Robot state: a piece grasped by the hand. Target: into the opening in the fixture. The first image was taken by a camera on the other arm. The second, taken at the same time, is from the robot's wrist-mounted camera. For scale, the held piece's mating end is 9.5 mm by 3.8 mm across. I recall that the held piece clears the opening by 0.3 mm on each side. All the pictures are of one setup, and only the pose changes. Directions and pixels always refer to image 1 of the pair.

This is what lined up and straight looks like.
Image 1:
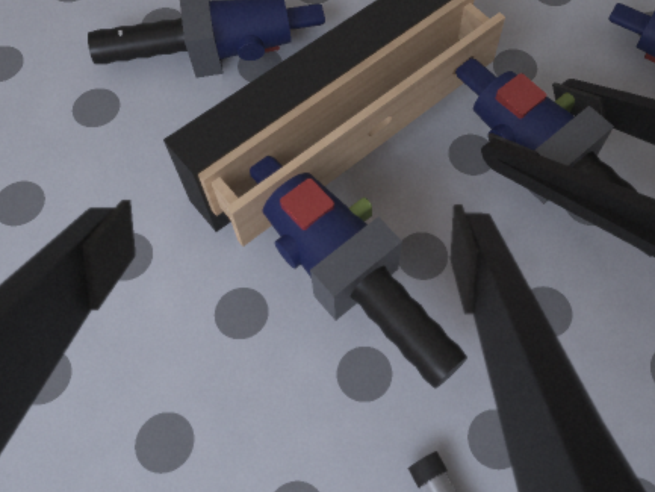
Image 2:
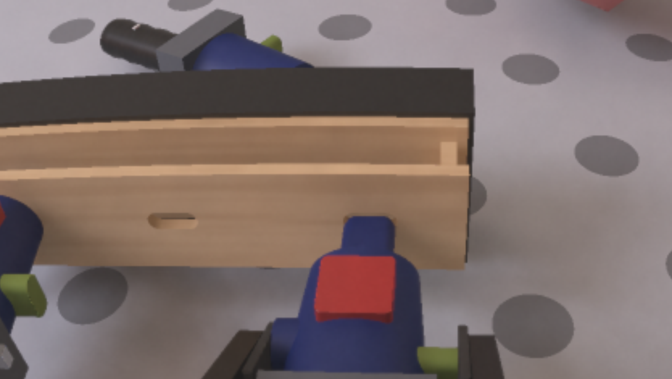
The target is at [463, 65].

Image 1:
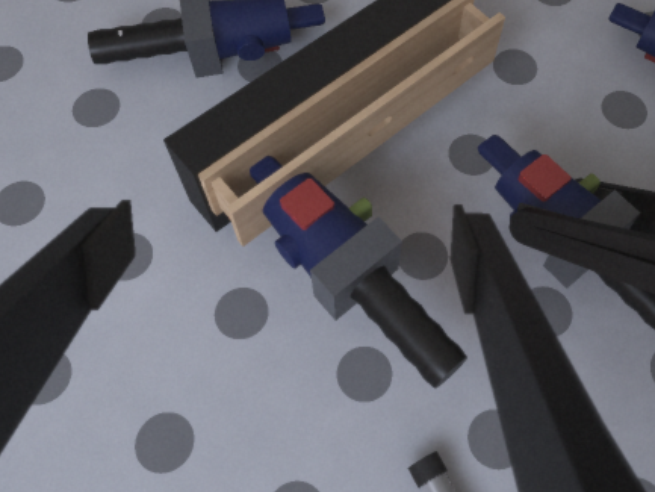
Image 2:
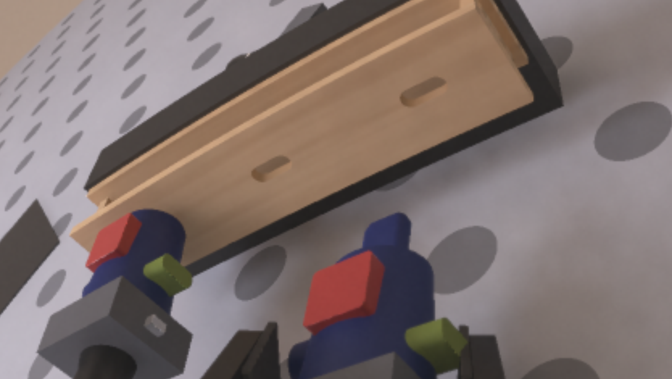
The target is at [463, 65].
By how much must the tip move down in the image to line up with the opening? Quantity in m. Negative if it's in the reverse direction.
-0.0138

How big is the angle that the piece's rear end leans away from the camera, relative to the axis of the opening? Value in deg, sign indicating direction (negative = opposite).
-2

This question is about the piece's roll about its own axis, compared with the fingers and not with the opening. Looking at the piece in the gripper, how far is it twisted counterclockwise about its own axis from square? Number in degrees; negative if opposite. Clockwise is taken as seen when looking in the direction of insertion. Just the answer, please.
31

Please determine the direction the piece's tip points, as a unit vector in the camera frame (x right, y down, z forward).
[-0.64, -0.67, 0.37]

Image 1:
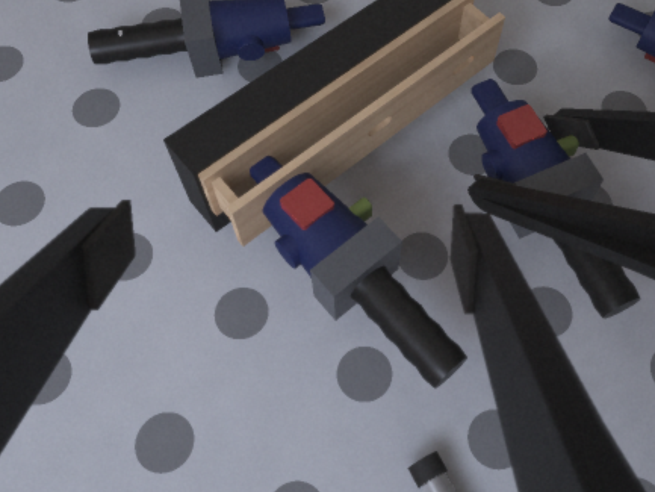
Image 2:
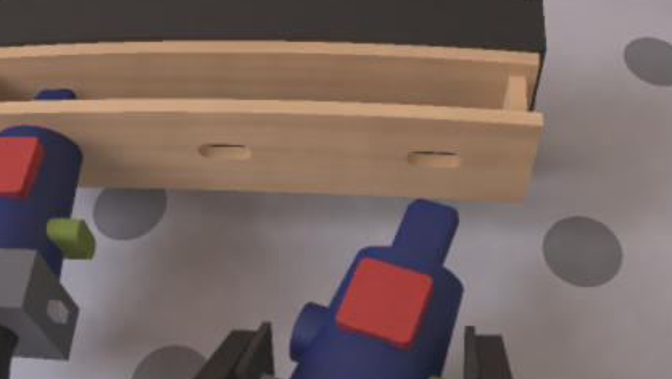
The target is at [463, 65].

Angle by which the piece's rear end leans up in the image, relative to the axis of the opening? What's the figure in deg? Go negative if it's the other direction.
-14

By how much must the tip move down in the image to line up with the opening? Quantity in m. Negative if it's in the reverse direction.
-0.0007

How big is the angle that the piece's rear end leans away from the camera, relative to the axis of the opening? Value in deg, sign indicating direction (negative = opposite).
-9

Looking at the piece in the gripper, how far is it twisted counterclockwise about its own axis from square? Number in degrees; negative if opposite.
0

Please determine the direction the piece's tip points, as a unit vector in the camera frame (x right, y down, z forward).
[-0.41, -0.81, 0.42]

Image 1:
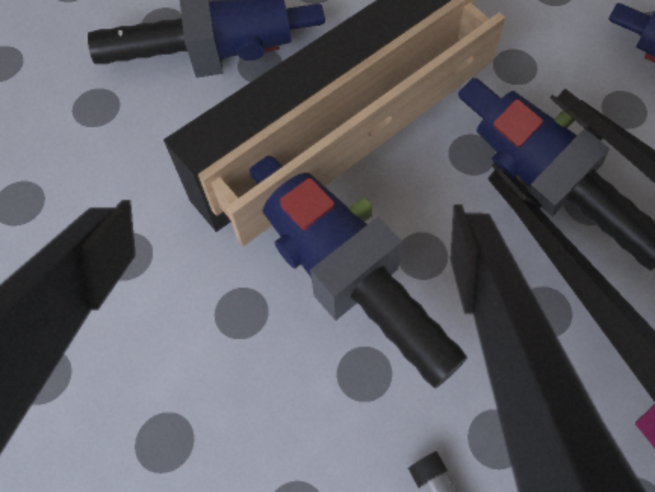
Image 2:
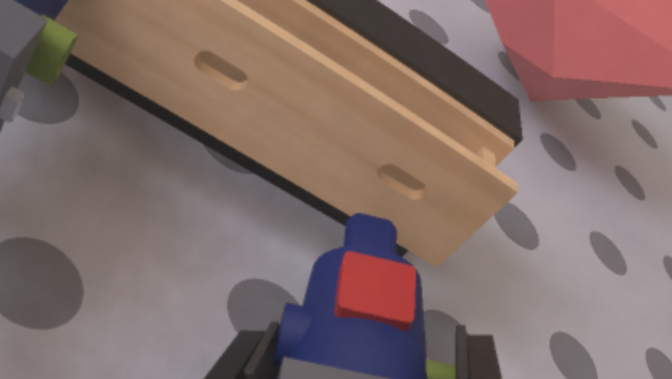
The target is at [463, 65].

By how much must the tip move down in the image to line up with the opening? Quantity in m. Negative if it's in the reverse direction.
-0.0047

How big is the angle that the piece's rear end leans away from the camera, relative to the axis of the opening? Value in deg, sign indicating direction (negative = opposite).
4

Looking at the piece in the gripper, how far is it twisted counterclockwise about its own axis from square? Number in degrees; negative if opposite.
-18

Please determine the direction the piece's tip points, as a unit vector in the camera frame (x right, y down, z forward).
[-0.69, -0.66, 0.28]

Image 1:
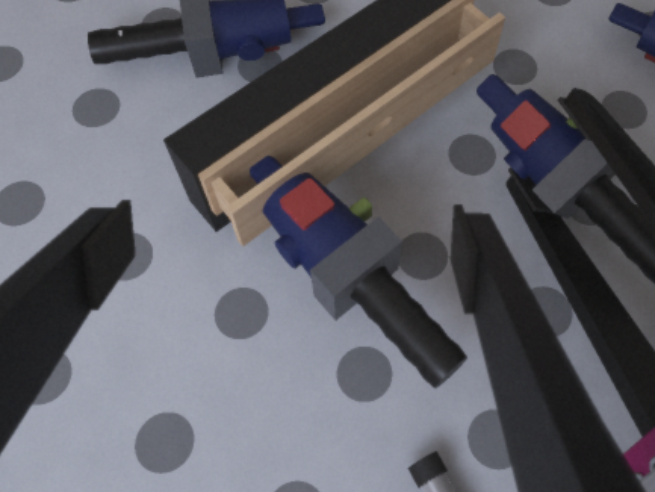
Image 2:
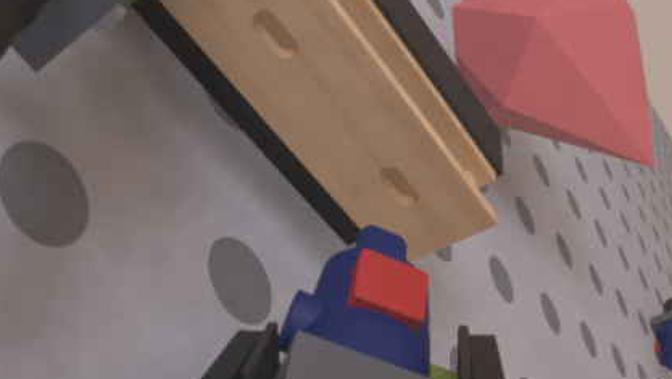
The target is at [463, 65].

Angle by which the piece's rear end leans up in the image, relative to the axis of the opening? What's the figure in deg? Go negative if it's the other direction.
-3

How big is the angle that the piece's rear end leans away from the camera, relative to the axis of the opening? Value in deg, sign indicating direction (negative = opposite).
-4

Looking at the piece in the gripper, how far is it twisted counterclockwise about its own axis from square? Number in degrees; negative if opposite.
-25

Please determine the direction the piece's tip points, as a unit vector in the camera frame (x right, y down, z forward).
[-0.59, -0.70, 0.39]

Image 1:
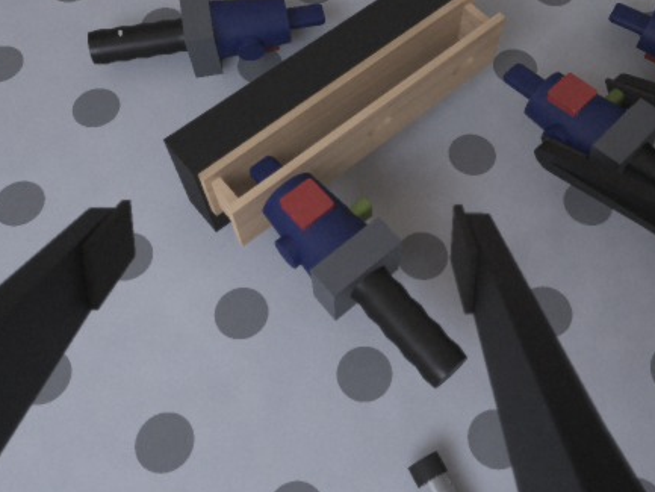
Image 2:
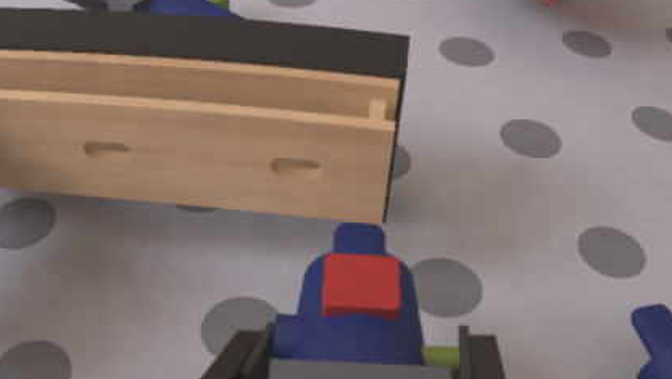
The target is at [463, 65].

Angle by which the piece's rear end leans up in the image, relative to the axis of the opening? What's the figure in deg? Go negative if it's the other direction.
5

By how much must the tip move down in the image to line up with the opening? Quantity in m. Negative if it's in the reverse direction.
0.0088

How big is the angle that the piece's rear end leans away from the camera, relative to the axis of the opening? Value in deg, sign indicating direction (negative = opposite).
-2

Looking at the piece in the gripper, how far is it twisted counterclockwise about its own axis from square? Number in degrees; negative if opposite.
-7

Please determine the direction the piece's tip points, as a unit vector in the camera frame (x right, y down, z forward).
[-0.70, -0.60, 0.39]
